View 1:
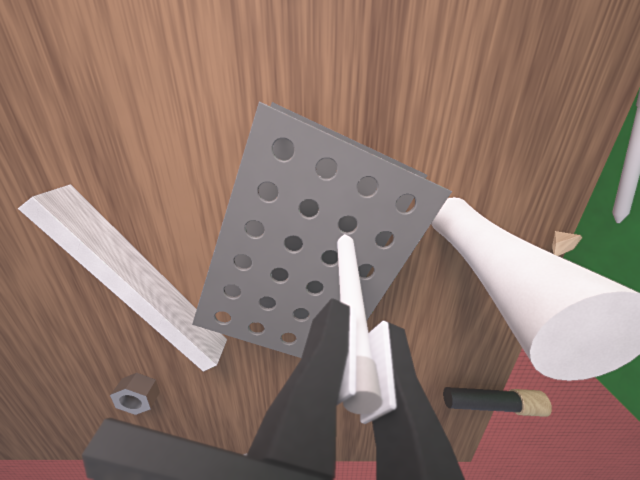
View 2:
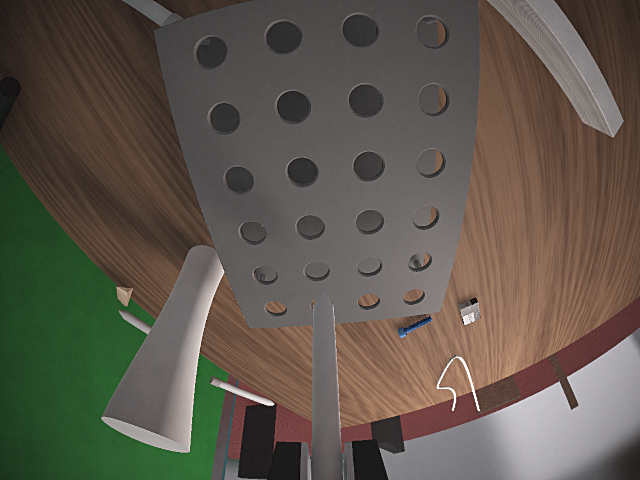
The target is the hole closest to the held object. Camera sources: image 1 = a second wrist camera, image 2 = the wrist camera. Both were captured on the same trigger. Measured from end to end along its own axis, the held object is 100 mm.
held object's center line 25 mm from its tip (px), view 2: (324, 336)
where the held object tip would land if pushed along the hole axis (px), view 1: (342, 224)
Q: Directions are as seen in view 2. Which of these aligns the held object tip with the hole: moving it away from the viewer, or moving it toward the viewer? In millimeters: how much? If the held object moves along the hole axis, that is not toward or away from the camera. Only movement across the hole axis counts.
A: away, 1.5 mm
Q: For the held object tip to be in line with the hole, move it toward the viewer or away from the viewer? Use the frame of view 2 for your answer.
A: away
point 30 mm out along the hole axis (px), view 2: (316, 316)
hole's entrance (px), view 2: (316, 271)
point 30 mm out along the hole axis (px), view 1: (352, 246)
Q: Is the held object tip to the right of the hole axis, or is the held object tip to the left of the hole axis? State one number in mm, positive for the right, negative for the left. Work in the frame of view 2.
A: 3.1
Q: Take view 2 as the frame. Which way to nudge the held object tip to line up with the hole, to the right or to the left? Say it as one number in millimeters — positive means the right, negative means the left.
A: -3.1
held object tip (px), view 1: (344, 236)
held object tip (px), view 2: (323, 294)
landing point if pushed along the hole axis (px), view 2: (322, 269)
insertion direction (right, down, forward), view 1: [0.00, -0.44, 0.90]
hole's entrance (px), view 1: (347, 225)
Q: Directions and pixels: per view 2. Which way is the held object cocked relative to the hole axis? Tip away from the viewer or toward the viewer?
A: away
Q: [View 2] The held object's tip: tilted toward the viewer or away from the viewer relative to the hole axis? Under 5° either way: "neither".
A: neither
